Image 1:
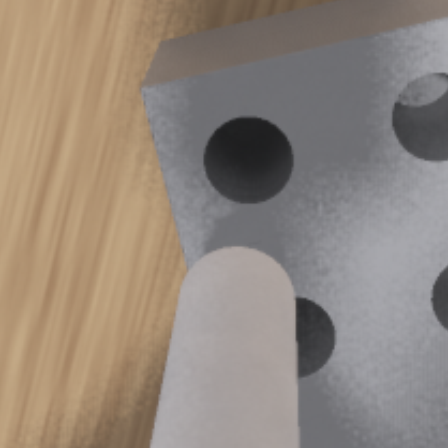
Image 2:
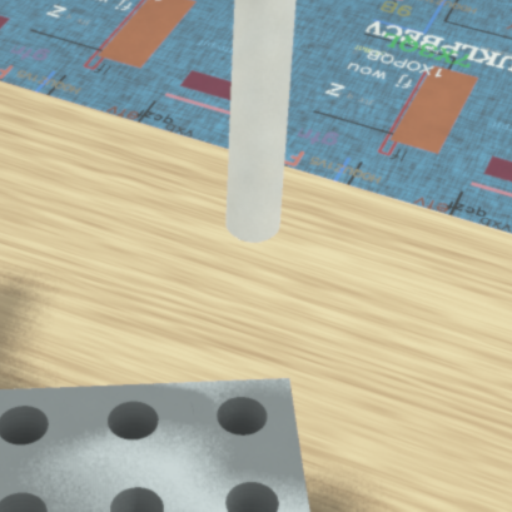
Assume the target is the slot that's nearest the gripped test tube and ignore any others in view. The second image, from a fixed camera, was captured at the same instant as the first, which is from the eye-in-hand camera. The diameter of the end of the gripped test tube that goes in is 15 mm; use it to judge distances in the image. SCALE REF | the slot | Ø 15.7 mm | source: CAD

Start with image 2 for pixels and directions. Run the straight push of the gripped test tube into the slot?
Yes. It's lined up and straight, so guide it straight in.
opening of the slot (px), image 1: (248, 160)
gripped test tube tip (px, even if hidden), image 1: (237, 300)
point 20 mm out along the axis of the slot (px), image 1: (246, 188)
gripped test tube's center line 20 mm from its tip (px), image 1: (232, 352)
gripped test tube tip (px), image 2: (252, 226)
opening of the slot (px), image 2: (242, 415)
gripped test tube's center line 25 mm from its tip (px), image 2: (256, 156)
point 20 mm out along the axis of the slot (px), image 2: (244, 371)
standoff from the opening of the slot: 78.6 mm
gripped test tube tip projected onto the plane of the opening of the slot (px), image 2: (241, 416)
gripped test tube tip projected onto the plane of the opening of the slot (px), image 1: (249, 160)
